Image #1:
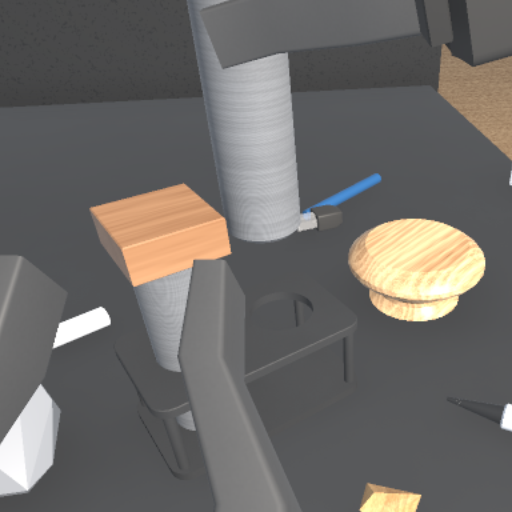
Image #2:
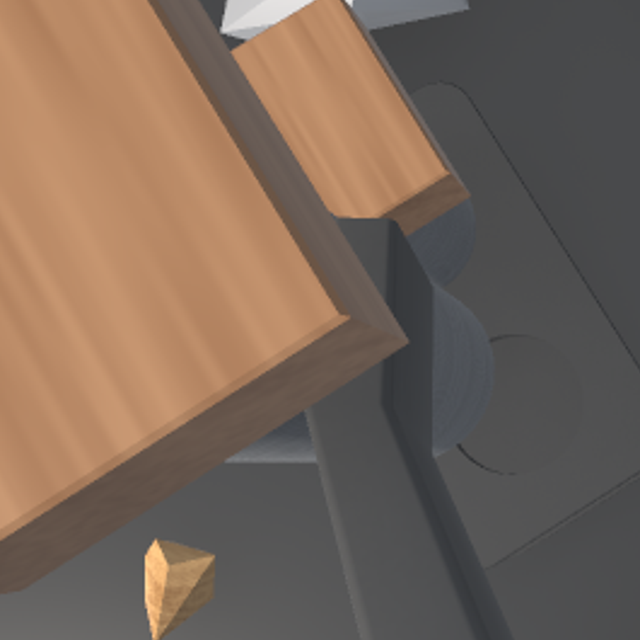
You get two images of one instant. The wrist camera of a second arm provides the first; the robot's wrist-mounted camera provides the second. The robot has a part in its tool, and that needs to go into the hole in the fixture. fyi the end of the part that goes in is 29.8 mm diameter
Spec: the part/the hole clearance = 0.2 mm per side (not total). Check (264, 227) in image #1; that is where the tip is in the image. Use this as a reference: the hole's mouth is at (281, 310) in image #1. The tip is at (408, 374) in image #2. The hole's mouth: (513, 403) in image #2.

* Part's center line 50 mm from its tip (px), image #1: (248, 99)
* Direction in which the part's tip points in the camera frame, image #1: [-0.01, 0.79, 0.62]
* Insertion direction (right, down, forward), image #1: [-0.01, 0.78, 0.62]
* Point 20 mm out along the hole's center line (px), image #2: (495, 397)
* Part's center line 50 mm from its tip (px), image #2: (293, 337)
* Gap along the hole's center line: 49 mm
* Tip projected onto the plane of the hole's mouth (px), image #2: (472, 394)
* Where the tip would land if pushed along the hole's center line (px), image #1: (276, 322)

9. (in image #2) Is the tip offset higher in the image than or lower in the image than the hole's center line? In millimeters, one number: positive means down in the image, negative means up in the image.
-2

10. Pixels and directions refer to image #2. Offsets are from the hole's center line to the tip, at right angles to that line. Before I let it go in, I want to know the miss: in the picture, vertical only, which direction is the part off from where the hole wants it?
Up

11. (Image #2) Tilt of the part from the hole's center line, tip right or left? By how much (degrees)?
0 deg

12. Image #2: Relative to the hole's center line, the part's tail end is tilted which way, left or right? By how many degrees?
0 deg

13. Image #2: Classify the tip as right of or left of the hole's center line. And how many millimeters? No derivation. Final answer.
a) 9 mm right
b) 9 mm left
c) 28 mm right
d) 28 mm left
b

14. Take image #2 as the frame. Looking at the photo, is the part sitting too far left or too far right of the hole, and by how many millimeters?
Too far left, 9 mm

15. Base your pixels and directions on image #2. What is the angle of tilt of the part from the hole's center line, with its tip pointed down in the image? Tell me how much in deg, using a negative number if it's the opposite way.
0

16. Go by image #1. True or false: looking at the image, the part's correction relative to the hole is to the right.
True
